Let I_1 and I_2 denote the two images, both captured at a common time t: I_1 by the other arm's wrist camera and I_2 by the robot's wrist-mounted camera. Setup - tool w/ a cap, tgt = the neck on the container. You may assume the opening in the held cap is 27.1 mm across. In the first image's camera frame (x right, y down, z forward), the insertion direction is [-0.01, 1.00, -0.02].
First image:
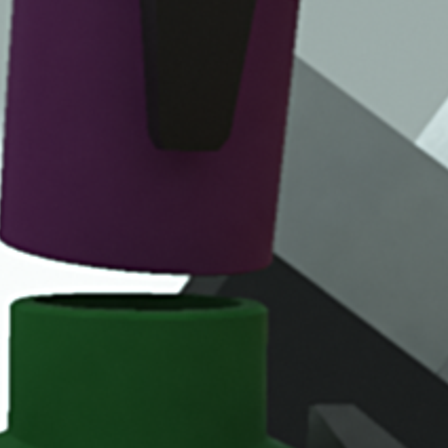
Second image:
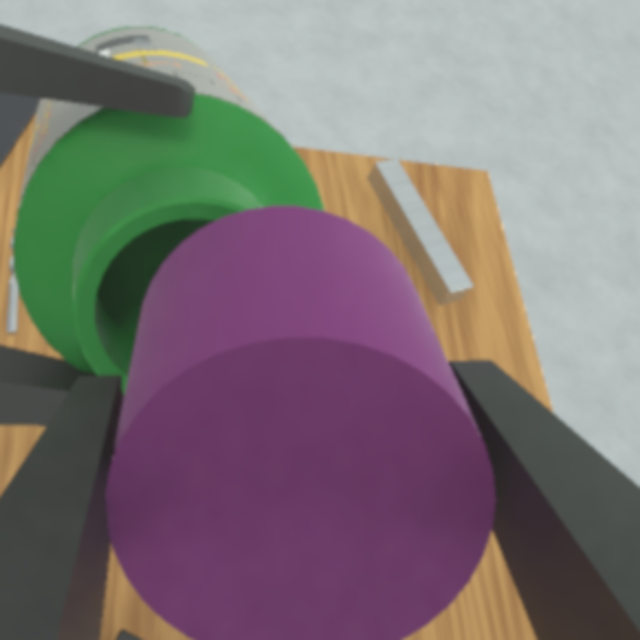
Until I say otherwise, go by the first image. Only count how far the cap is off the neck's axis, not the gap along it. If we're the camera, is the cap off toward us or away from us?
away from us
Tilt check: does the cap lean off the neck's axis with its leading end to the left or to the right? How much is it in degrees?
Left, 4°
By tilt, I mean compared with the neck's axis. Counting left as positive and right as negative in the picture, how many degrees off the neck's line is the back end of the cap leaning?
-4°
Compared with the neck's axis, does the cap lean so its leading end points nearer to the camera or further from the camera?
Further
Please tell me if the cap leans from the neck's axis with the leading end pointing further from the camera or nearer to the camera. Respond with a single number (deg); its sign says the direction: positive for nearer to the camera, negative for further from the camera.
-8
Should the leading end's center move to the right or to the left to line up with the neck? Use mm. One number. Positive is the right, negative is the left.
0.5
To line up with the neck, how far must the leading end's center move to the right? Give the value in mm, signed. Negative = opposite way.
0.5
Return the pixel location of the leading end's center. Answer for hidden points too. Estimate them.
(132, 247)
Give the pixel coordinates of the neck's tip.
(136, 300)
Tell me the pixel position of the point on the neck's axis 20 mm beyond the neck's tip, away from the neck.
(138, 105)
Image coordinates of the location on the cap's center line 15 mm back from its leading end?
(144, 114)
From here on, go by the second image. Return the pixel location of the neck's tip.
(190, 308)
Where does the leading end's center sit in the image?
(280, 337)
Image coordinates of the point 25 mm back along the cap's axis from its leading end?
(296, 485)
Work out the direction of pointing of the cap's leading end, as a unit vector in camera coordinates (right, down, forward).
[0.01, -0.29, 0.96]
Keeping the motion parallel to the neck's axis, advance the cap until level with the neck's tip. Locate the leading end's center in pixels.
(271, 317)
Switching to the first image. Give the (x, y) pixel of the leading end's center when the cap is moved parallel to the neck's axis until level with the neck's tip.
(132, 293)
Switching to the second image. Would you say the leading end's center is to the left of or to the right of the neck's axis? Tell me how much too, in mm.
Right, 8.2 mm
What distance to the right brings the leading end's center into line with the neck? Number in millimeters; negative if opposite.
-8.2
